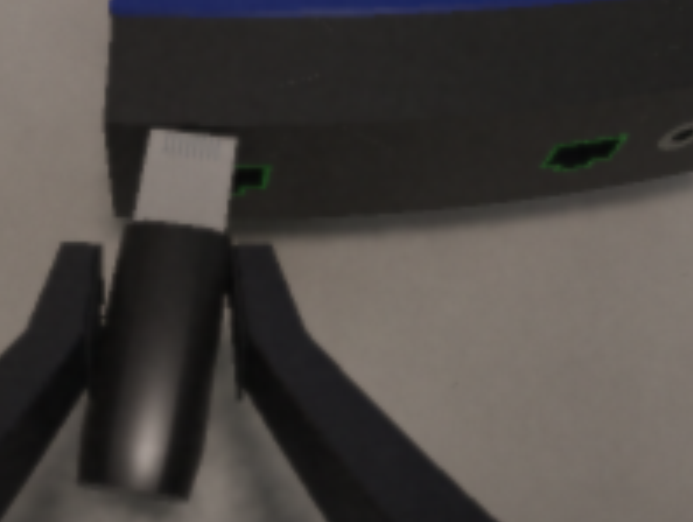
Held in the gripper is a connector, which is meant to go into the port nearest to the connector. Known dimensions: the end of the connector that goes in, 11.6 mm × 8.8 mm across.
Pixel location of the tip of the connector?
(193, 144)

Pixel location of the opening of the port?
(224, 177)

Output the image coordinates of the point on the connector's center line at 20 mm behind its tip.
(172, 273)

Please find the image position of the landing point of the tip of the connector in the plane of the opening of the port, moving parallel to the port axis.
(193, 132)

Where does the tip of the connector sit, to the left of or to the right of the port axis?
Left

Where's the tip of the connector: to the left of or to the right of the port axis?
Left

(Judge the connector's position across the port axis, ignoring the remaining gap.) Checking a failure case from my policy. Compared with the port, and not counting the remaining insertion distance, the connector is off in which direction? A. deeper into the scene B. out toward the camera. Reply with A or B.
B

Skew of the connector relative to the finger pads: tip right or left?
Right

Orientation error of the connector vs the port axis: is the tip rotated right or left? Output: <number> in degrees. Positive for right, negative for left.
7

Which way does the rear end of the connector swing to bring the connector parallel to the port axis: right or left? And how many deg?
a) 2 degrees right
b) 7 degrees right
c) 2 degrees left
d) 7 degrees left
b

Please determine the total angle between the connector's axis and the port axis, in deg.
7
